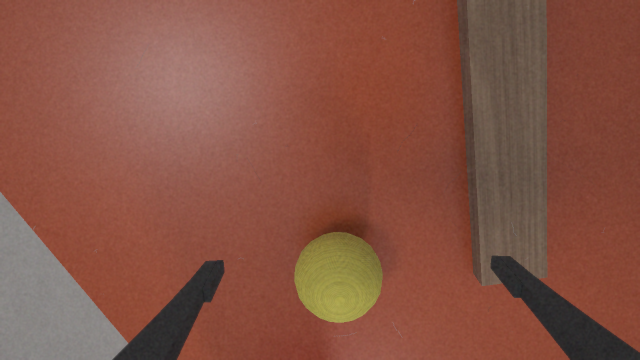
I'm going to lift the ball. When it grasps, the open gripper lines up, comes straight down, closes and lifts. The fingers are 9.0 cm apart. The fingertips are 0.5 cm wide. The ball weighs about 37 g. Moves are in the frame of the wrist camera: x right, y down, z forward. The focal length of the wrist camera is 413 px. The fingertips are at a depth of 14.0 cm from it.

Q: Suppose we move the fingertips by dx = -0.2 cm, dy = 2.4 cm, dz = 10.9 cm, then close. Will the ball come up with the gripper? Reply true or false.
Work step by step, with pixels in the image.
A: Open fingertips: (262, 267) and (412, 264)
Their height above the table: 0.8 cm
Way in: clear.
The fingers overlap it by 4.1 cm from their tips.
Width at the pads: 4.8 cm
Once gripped, the pads press on it head-on.
Weight: about 37 g
Center of mass: (338, 276), 0.3 cm horizontally from the middle of where it's gripped
The pads can hold that.
Answer: true
